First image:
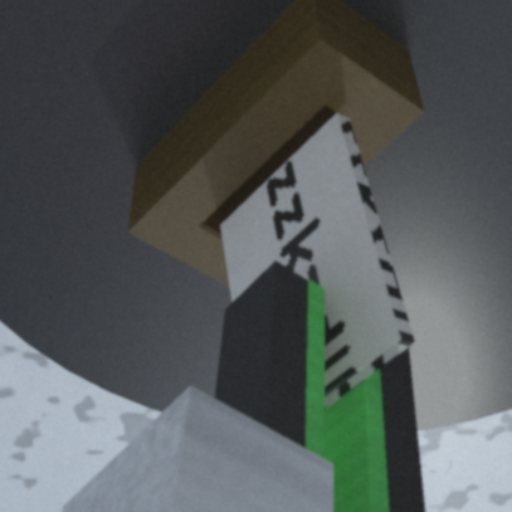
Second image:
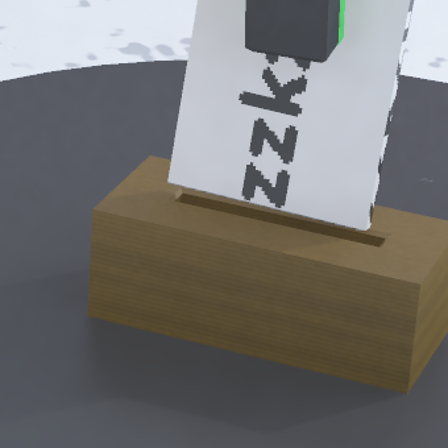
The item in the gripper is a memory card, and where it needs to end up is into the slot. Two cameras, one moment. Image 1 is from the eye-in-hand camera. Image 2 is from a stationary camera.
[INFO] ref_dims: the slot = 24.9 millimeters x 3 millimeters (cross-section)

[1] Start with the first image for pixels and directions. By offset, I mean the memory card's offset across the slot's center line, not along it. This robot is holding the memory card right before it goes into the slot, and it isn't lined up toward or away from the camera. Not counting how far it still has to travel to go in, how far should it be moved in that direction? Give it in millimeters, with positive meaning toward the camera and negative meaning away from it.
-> -1 mm
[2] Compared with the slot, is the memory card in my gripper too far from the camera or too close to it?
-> It's too close to the camera.
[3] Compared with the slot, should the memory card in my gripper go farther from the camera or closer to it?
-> It should go farther from the camera.
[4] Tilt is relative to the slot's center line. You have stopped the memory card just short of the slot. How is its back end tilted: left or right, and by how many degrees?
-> Right, 7°
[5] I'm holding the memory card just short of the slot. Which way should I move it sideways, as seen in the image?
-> Left.
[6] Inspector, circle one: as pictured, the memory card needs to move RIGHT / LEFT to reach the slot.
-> Left
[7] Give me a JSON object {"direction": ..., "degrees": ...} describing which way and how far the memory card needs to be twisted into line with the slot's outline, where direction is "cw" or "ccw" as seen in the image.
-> {"direction": "cw", "degrees": 2}
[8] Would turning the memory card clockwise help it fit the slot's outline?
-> Yes.
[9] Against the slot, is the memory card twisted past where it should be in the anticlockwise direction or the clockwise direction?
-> anticlockwise
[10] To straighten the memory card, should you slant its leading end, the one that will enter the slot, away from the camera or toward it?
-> away
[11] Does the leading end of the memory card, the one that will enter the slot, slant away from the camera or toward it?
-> toward
